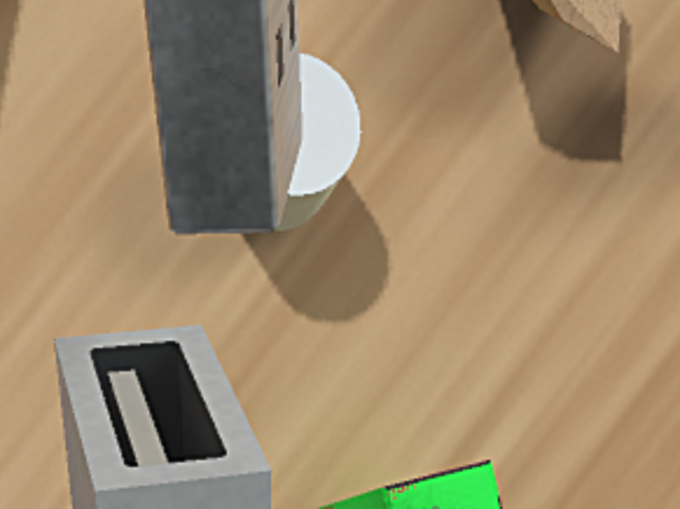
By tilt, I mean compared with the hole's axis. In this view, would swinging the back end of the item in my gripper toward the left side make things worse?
Yes

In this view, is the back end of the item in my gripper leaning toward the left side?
Yes

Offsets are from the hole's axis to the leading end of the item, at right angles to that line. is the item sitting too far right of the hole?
yes

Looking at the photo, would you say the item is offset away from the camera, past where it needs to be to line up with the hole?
Yes
